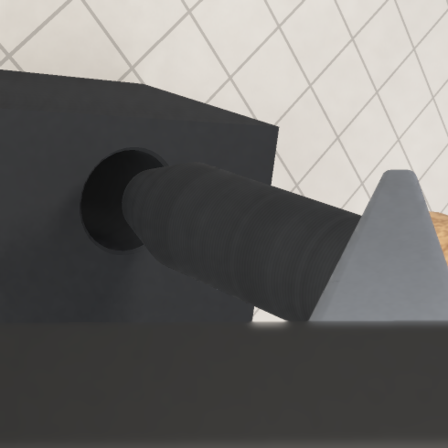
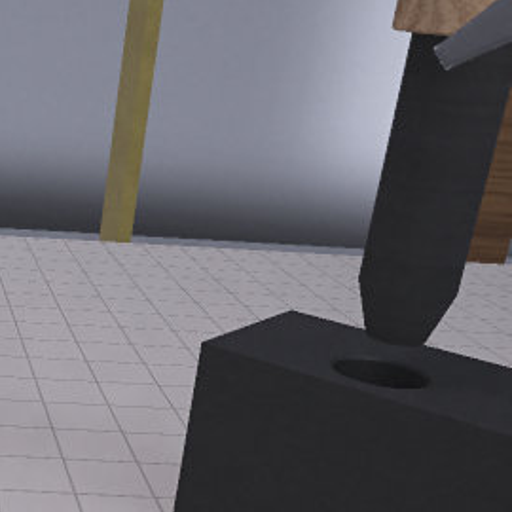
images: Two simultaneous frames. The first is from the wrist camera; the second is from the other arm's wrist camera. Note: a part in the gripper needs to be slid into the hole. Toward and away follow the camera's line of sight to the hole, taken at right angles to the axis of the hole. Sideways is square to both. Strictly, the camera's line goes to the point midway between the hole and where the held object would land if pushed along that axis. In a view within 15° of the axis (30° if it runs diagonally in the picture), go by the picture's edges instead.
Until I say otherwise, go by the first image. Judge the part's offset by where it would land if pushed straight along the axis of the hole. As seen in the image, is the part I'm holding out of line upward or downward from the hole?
upward
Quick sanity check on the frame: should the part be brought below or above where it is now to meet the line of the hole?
Below
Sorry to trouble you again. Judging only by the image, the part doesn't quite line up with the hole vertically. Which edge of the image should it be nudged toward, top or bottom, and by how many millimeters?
Bottom, 1.7 mm
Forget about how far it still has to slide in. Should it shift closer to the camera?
No
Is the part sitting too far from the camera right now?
No
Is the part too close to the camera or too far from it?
Too close
